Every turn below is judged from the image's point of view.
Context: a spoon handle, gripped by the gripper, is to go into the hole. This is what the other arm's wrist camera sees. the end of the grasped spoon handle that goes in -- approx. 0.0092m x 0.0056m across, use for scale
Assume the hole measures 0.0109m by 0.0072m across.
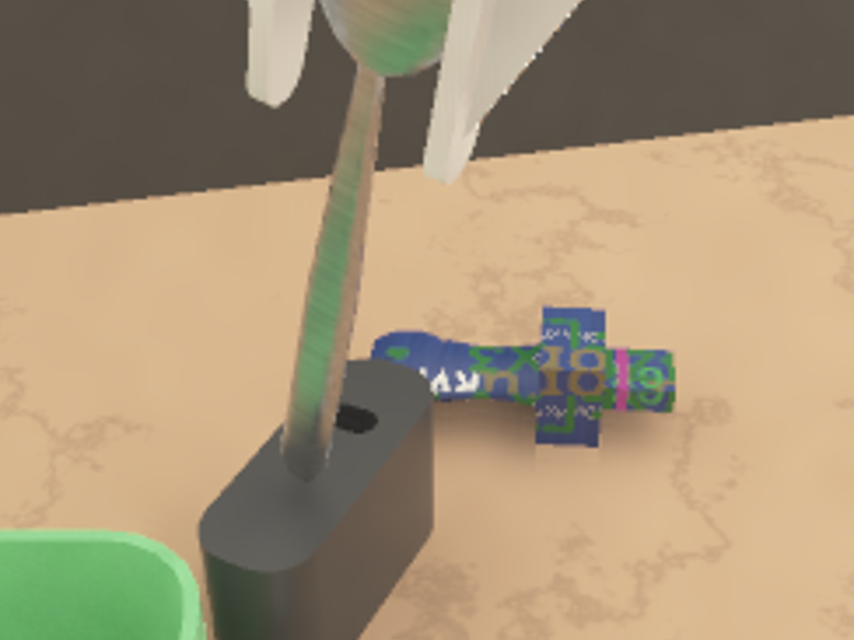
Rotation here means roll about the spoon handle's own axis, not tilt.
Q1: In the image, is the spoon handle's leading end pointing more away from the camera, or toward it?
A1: Away

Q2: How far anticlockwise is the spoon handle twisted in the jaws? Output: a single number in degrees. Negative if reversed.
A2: -7
